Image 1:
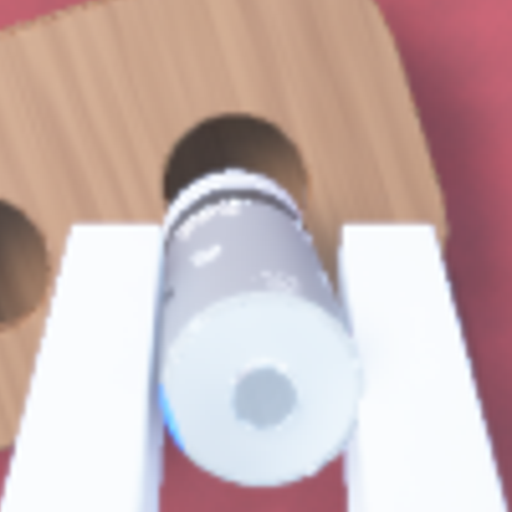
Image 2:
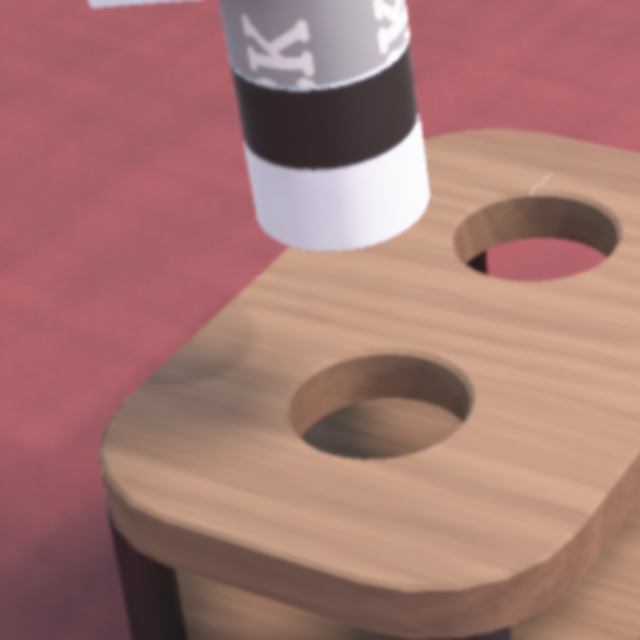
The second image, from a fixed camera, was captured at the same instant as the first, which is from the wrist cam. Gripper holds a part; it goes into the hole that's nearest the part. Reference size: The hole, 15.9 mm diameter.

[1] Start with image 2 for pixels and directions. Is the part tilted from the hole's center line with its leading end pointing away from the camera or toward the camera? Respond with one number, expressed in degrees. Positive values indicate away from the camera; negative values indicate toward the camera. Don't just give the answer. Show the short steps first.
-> Leading end at (343, 206)
10 mm back along its center line: (327, 101)
If it were straight, that would be at (332, 98)
The difference has a component of 1.8 px toward the camera
At about 5.94 px/mm, that's 1.8 / 5.94 = 0.3 mm
Its rear end leans asin(0.3 / 10) = 2° that way, so its leading end points away from the camera
Answer: +2

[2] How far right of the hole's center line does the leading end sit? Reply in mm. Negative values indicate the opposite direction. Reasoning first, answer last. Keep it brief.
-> Leading end at (343, 206), hole at (378, 401)
Gap along the axis ≈ 18.9 mm
Pushed straight in, it lands at (361, 391)
Its miss has a component of 15.8 px left
Scale that way ≈ 11.43 px/mm
Offset = 15.8 / 11.43 = 1.4 mm
Answer: -1.4

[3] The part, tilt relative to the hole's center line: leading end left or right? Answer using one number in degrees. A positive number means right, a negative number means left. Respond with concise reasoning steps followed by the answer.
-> Leading end at (343, 206)
10 mm back along its center line: (327, 101)
If it were straight, that would be at (332, 98)
The difference has a component of 5.4 px left
At about 12.49 px/mm, that's 5.4 / 12.49 = 0.4 mm
Its rear end leans asin(0.4 / 10) = 2° that way, so its leading end points right
Answer: +2

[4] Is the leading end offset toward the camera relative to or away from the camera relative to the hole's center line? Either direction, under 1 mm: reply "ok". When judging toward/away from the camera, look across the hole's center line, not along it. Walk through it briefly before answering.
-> Leading end at (343, 206), hole at (378, 401)
Gap along the axis ≈ 18.9 mm
Pushed straight in, it lands at (361, 391)
Its miss has a component of 11.4 px away from the camera
Scale that way ≈ 6.61 px/mm
Offset = 11.4 / 6.61 = 1.7 mm
Answer: away
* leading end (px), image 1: (233, 242)
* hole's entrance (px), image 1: (235, 187)
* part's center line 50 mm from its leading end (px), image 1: (263, 392)
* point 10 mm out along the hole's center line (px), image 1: (234, 204)
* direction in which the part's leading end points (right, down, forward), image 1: [-0.05, -0.10, 0.99]
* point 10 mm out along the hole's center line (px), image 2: (369, 305)
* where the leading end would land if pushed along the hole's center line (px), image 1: (235, 207)
